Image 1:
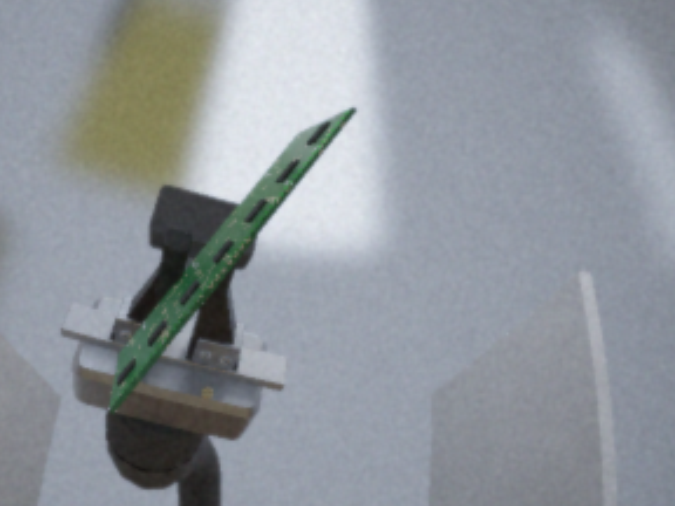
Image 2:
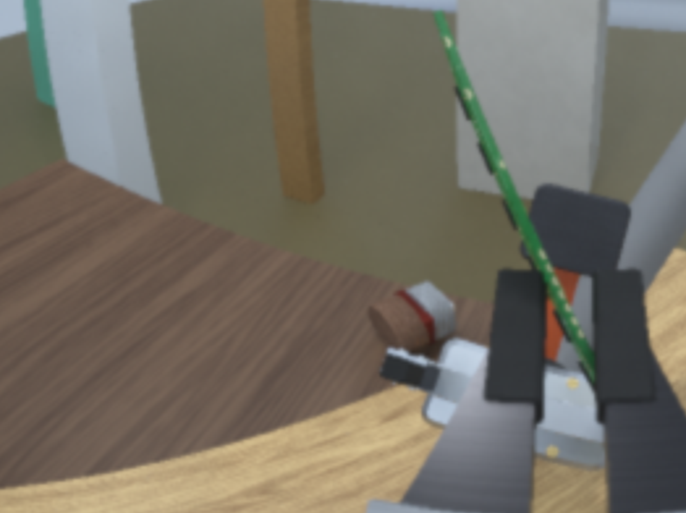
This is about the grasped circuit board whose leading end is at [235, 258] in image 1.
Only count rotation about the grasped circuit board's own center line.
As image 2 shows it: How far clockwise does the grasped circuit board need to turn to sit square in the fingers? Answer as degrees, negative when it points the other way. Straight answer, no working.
24
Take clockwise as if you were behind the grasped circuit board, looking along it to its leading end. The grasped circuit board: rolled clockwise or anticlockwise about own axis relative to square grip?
Anticlockwise
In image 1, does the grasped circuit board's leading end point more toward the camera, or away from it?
Toward
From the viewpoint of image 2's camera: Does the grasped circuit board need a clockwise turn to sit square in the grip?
Yes
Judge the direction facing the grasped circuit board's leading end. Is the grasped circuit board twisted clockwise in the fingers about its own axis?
Yes
